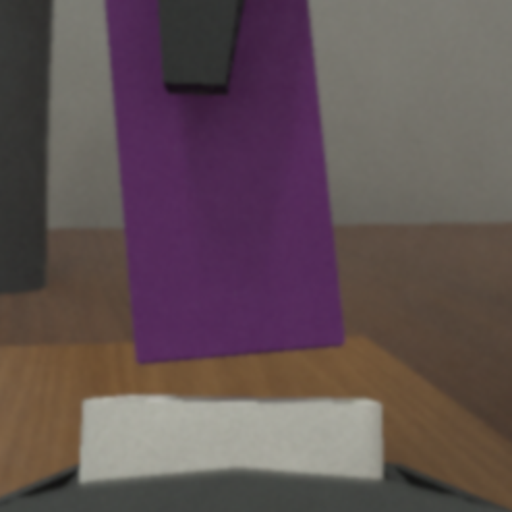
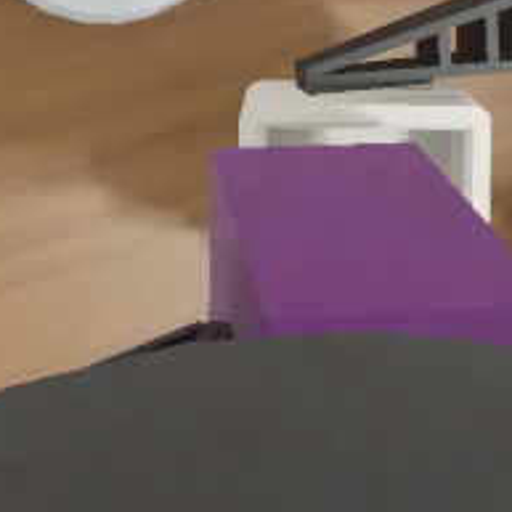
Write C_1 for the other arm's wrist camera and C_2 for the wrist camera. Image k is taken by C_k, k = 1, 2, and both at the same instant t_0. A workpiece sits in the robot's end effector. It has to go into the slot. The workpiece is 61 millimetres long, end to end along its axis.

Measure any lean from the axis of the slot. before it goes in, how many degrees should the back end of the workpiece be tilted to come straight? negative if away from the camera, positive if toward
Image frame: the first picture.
-9°
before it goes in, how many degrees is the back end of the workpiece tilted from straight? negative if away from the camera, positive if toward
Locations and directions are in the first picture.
+9°
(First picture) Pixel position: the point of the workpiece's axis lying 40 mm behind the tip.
(223, 112)
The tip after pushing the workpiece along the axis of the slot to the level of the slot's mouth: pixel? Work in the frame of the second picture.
(311, 227)
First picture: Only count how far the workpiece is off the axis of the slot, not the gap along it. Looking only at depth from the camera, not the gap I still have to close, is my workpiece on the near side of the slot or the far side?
It's on the far side.
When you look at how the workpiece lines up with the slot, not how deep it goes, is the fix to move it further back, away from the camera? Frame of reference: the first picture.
No
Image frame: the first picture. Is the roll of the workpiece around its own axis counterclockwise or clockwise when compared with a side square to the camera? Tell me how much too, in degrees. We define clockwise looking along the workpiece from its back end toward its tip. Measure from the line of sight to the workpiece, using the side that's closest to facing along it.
Clockwise, 4°
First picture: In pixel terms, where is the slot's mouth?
(240, 399)
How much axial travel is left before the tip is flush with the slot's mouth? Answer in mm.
9.2 mm
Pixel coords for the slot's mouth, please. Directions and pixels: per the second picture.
(363, 230)
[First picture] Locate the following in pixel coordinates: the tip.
(246, 343)
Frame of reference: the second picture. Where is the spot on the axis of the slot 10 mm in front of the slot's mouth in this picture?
(367, 246)
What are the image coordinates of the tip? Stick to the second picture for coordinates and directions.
(311, 242)
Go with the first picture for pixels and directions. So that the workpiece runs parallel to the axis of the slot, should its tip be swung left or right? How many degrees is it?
Left, 6°
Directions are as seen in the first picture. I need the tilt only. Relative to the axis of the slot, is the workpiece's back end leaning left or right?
Left
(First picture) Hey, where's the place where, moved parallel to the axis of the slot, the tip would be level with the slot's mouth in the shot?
(246, 398)
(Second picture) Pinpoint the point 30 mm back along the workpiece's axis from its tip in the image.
(349, 324)
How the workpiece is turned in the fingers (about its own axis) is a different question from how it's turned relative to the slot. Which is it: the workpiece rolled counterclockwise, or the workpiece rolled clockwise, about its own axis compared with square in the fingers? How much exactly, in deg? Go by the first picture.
Clockwise, 1°
